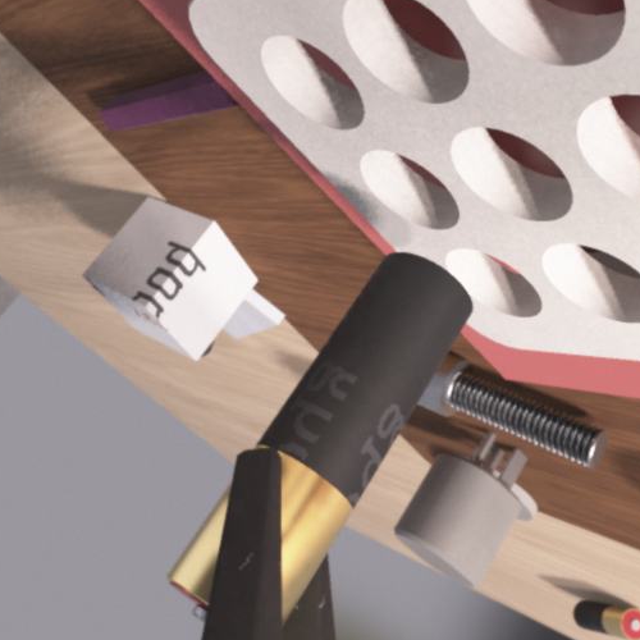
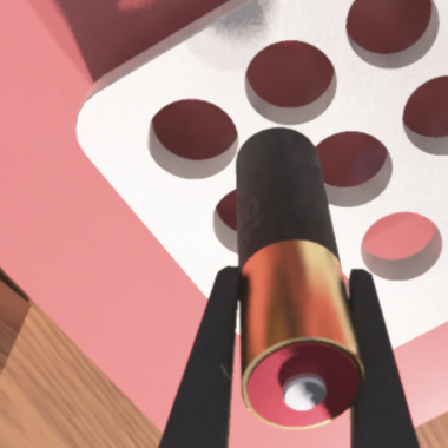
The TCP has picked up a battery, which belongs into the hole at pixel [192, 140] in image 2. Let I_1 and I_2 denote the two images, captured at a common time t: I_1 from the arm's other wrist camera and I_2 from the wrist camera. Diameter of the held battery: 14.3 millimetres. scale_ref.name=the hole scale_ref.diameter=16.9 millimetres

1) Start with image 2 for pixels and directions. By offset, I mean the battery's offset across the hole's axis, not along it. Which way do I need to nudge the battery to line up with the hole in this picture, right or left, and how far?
Left, 15.2 mm

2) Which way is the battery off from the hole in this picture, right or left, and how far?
Right, 15.2 mm

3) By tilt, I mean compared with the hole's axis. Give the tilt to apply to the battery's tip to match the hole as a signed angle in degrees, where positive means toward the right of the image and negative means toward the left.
+3.6°

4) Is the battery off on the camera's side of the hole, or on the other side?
the camera's side

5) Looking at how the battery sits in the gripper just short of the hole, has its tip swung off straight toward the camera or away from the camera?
Its tip has swung 1.9° toward the camera.

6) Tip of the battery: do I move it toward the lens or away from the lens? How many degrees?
Away from the lens, 1.9°

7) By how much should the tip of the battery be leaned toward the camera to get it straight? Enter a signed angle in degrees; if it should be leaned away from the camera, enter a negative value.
-1.9°
